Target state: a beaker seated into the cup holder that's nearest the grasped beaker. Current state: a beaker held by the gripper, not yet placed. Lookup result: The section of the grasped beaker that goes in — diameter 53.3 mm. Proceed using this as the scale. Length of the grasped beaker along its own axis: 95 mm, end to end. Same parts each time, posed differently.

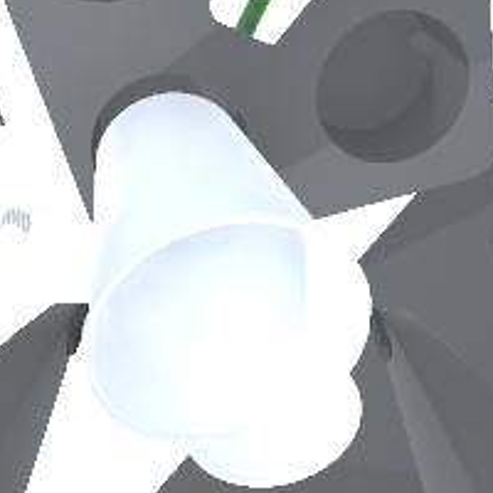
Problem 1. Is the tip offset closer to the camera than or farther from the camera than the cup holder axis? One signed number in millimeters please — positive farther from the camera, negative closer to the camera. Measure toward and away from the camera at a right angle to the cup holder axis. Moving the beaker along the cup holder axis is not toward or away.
3

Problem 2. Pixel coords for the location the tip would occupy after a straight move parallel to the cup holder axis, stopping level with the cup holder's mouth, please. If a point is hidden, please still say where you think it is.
[171, 157]

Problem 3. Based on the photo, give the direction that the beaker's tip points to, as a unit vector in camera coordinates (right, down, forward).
[-0.23, -0.47, 0.85]

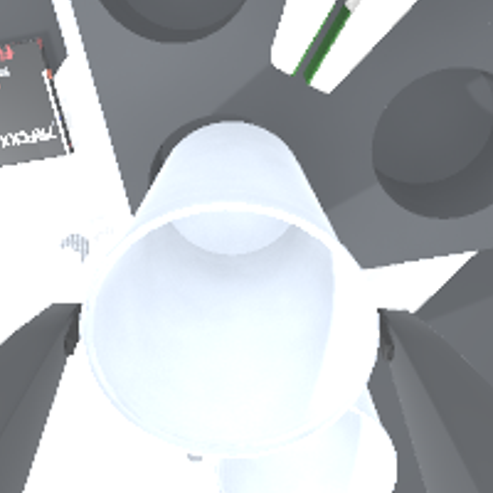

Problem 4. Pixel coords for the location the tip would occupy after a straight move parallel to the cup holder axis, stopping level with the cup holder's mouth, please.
[231, 188]

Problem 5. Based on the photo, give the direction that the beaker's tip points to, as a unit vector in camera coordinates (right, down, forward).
[0.00, -0.35, 0.94]

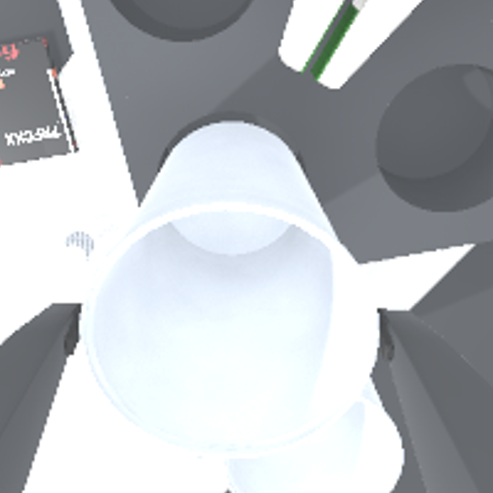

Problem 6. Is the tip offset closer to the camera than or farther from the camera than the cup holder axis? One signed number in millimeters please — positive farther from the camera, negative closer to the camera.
0

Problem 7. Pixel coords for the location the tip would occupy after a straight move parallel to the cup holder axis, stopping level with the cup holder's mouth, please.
[231, 184]

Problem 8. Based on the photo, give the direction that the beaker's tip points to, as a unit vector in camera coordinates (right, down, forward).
[0.00, -0.35, 0.94]

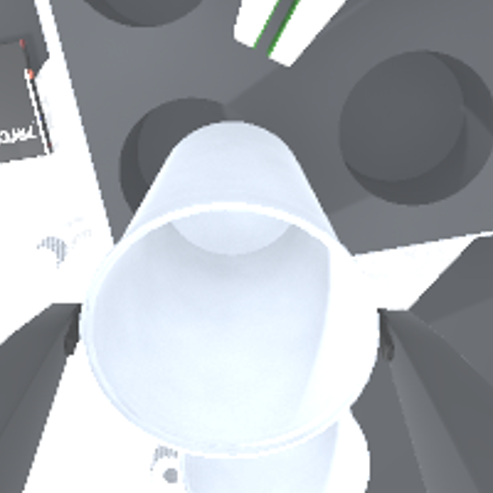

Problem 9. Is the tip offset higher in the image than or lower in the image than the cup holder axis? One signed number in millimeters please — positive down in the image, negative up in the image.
5

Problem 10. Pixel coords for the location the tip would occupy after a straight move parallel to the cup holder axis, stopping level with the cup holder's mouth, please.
[232, 187]

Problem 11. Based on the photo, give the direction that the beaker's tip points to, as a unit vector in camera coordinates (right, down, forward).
[0.00, -0.35, 0.94]

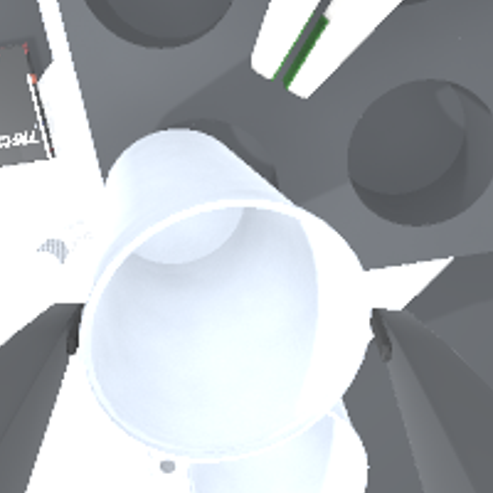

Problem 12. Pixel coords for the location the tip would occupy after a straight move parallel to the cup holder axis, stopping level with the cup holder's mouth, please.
[179, 191]

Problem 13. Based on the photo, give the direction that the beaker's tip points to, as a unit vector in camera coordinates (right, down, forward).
[-0.22, -0.32, 0.92]

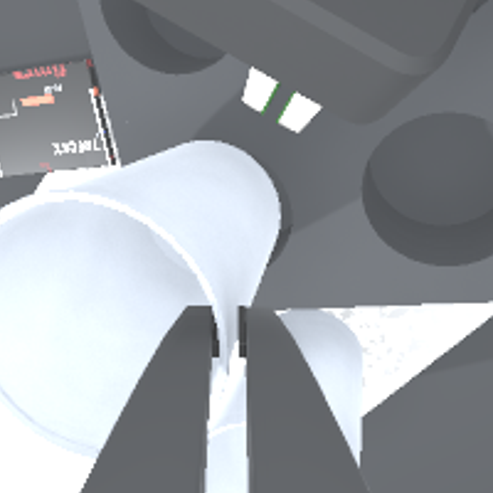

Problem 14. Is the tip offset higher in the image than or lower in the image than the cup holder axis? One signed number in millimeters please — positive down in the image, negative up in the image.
-6

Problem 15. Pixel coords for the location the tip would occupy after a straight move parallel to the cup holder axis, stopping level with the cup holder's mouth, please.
[220, 198]

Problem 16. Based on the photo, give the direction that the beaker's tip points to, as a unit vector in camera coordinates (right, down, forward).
[0.27, -0.26, 0.93]

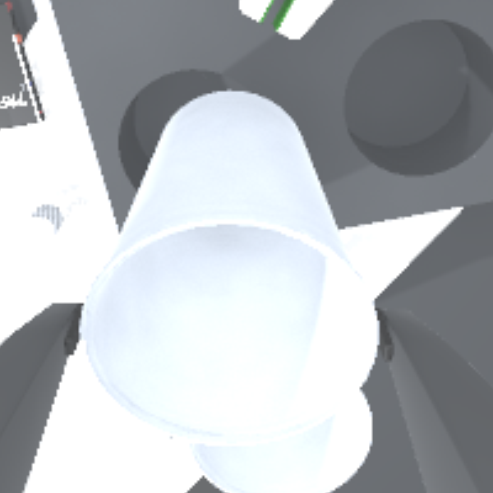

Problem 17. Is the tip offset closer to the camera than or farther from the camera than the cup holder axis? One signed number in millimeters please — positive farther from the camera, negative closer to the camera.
2

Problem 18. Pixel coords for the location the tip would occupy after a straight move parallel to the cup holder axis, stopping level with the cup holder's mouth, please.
[231, 155]

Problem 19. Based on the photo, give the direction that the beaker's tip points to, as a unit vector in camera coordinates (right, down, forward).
[0.00, -0.48, 0.88]

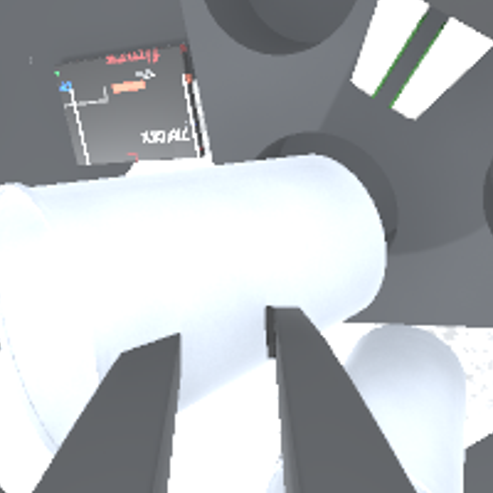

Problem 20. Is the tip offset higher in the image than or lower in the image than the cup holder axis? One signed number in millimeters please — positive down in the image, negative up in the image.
0

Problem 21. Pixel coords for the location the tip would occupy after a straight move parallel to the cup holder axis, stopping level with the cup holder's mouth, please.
[336, 214]

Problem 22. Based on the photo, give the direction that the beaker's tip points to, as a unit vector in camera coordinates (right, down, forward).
[0.79, -0.18, 0.59]
